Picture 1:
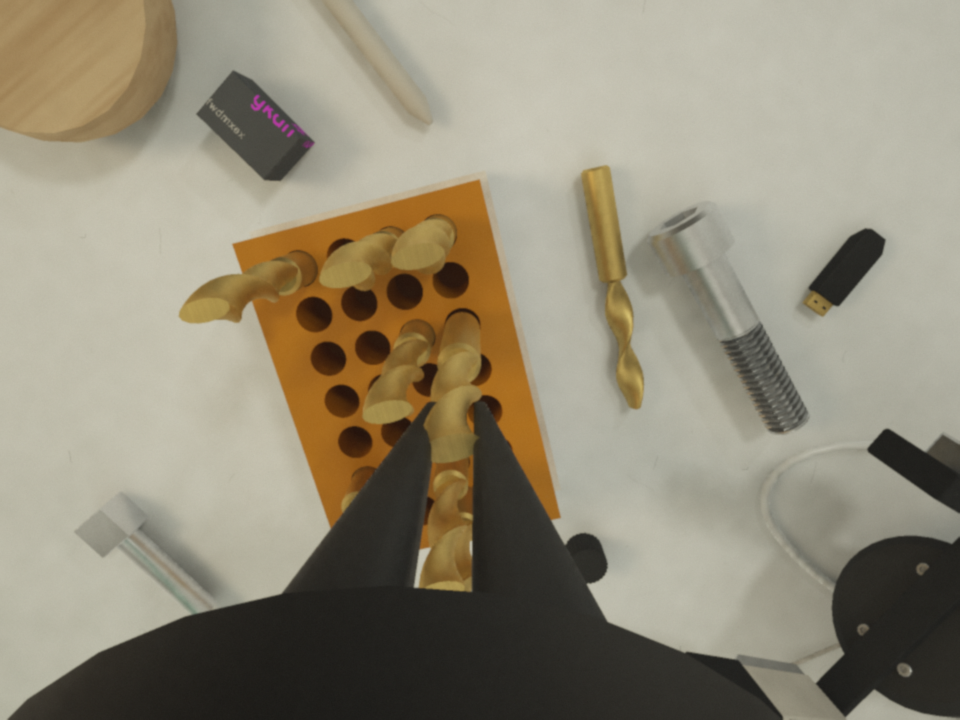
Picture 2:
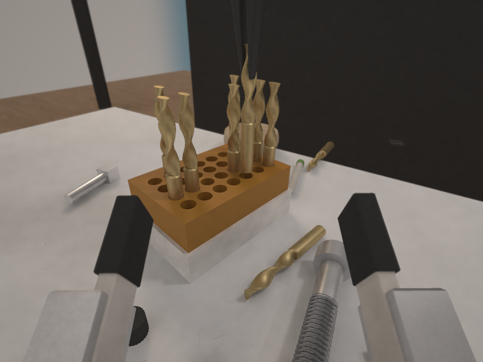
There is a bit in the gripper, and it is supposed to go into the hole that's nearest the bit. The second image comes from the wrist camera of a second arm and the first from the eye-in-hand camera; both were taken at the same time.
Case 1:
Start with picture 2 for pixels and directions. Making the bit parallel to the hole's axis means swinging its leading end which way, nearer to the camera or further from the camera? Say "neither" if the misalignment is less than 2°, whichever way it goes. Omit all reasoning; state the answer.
neither
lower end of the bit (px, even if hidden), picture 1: (462, 328)
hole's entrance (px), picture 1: (462, 325)
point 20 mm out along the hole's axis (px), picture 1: (461, 338)
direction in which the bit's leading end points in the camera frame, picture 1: [0.00, -0.26, 0.97]
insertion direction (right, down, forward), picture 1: [0.00, -0.26, 0.97]
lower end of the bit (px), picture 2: (246, 171)
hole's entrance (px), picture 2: (246, 175)
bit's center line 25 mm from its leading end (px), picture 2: (246, 147)
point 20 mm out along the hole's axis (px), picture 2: (246, 156)
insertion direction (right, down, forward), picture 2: [-0.02, 0.86, 0.51]
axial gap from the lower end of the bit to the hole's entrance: 5 mm
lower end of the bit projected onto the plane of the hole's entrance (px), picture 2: (246, 175)
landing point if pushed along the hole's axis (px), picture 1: (462, 325)
